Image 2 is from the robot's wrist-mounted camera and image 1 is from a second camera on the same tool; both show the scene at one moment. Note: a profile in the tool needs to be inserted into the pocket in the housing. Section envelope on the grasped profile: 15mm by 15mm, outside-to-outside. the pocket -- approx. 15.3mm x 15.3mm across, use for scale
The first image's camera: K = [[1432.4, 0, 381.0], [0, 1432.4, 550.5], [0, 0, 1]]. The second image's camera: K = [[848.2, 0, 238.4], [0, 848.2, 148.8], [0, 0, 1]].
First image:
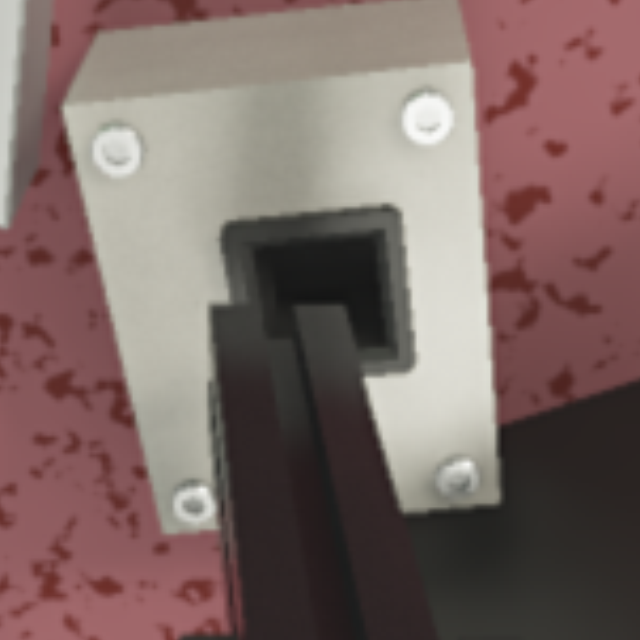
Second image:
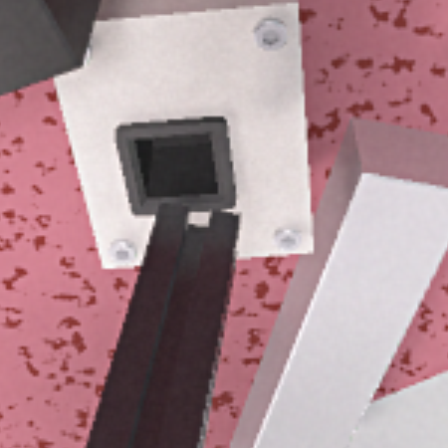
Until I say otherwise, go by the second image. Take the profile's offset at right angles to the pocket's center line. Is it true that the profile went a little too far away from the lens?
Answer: Yes
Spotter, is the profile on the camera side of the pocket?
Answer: No
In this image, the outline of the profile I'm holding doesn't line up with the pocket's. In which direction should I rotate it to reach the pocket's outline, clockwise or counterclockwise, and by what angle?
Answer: Counterclockwise, 10.4°.
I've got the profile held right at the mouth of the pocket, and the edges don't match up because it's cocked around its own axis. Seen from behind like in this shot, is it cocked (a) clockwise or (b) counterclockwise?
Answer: a
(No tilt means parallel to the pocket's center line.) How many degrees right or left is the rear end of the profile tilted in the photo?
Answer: 7.3° left.
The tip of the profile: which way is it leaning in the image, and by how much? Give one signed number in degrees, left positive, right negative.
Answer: -7.3°
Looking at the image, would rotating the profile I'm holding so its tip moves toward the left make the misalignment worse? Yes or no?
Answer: No
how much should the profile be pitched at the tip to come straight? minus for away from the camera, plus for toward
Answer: -1.5°
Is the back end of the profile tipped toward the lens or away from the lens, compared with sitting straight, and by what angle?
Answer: Away from the lens, 1.5°
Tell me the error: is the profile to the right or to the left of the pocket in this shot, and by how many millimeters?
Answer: To the right, 5.0 millimeters
